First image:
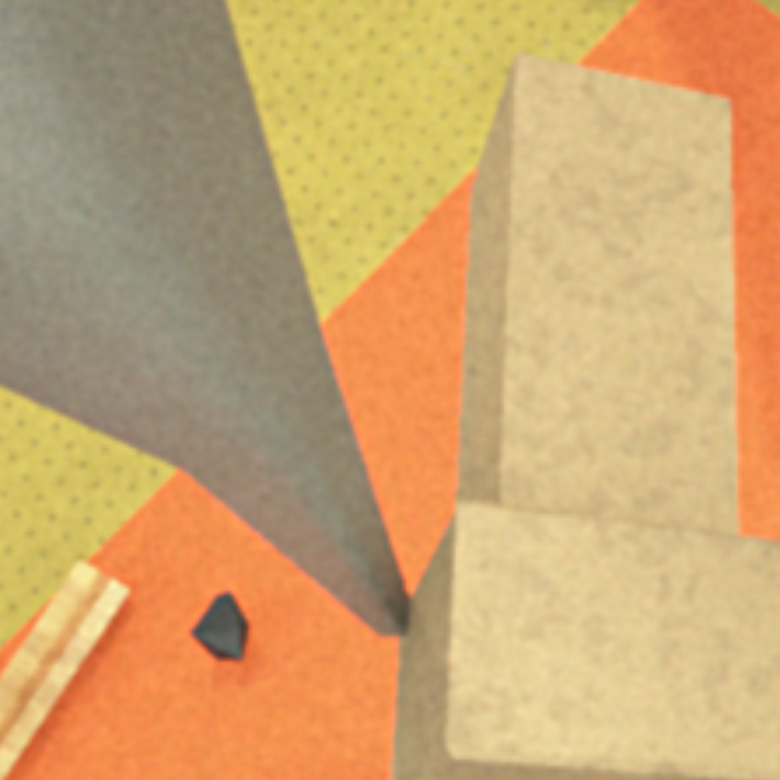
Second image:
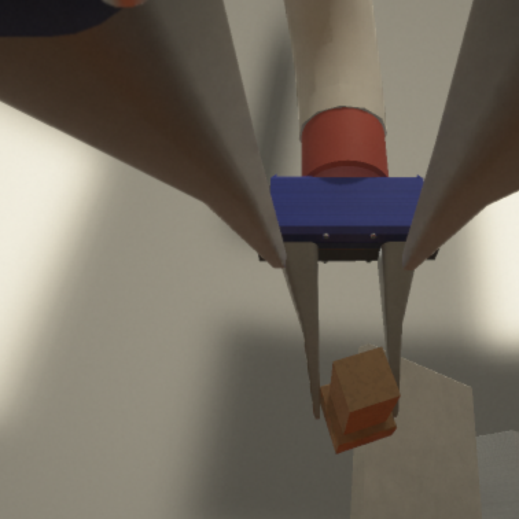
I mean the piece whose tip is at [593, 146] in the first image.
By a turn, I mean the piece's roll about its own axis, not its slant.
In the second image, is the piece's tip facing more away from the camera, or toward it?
toward
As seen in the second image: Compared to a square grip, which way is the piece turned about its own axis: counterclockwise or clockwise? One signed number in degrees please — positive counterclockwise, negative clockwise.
16.5
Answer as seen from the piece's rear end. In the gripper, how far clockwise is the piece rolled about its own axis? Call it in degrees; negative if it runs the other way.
16.5
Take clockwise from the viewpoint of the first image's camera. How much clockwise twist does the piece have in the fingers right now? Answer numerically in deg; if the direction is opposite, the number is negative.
16.5
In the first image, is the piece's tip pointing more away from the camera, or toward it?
away
